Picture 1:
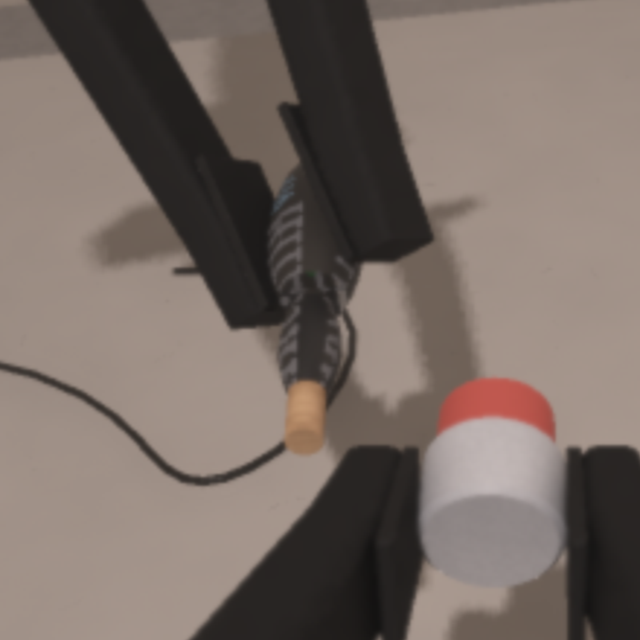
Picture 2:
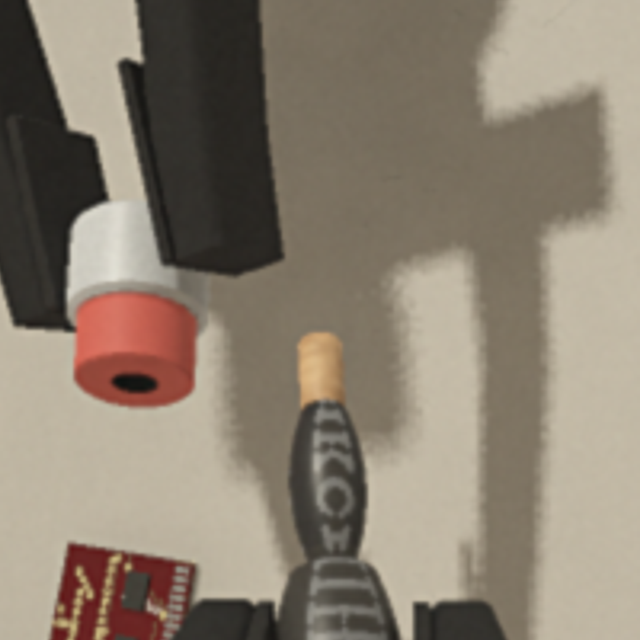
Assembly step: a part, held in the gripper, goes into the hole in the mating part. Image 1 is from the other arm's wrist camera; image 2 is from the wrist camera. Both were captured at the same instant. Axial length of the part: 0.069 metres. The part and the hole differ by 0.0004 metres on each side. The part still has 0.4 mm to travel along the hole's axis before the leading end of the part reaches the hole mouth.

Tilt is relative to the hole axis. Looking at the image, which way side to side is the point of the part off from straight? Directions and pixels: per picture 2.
Left

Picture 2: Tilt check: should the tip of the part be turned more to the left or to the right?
right

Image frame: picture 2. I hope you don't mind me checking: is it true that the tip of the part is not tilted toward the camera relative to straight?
Yes

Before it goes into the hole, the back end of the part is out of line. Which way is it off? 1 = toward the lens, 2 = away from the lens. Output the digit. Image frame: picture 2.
1

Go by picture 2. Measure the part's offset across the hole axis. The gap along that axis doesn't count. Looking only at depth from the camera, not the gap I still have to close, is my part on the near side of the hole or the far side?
It's on the near side.

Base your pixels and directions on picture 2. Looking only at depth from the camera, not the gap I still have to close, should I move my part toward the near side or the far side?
Toward the far side.
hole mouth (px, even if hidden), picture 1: (496, 420)
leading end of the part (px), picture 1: (304, 442)
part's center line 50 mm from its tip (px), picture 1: (317, 241)
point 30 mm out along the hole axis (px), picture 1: (502, 297)
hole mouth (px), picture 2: (134, 383)
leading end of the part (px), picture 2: (320, 344)
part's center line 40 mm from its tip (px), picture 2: (335, 622)
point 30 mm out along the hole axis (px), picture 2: (124, 585)
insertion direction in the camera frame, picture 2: [-0.03, -0.95, 0.32]
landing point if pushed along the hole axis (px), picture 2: (320, 341)
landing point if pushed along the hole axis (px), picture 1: (303, 444)
